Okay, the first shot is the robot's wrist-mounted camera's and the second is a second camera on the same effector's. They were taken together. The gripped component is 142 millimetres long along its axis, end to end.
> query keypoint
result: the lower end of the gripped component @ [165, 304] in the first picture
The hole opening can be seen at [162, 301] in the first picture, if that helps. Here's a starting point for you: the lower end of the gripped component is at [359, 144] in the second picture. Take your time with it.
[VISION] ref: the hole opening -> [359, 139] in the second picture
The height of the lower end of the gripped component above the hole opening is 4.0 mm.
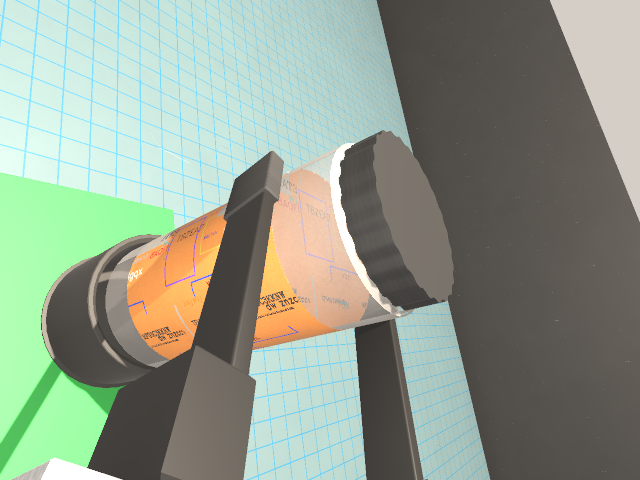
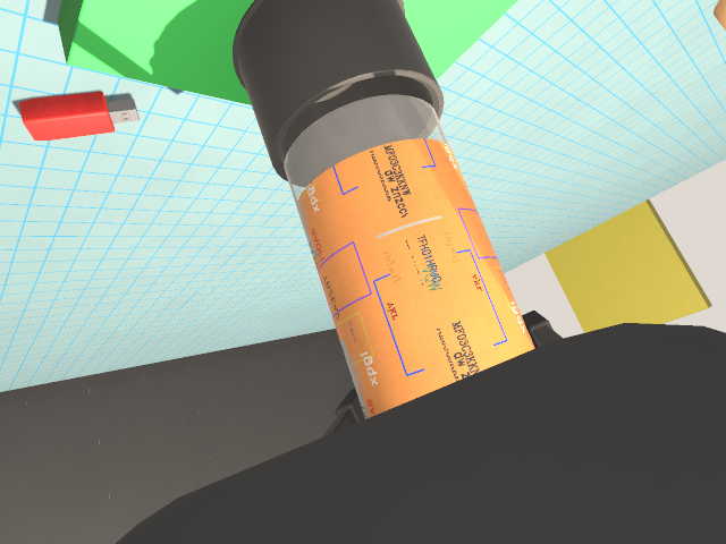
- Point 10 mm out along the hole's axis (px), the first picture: [173, 297]
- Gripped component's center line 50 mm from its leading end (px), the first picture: [231, 280]
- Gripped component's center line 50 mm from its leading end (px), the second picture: [401, 256]
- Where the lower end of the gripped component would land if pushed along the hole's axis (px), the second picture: [356, 136]
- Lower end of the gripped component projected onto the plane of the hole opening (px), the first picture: [160, 306]
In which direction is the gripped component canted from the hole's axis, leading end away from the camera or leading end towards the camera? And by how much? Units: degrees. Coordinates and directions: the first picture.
Towards, 3°
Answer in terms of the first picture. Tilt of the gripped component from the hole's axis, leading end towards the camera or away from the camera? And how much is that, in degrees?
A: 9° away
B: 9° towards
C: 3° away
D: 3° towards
D
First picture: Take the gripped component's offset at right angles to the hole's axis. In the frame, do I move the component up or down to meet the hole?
up
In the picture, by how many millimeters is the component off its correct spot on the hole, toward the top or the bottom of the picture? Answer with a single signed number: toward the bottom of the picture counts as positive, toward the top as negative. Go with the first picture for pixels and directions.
+2.2 mm
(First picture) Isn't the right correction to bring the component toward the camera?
No
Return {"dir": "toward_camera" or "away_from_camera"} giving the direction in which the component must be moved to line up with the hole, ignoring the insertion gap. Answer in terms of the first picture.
{"dir": "away_from_camera"}
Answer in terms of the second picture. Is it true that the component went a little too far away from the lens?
No
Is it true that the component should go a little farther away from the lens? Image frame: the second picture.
Yes
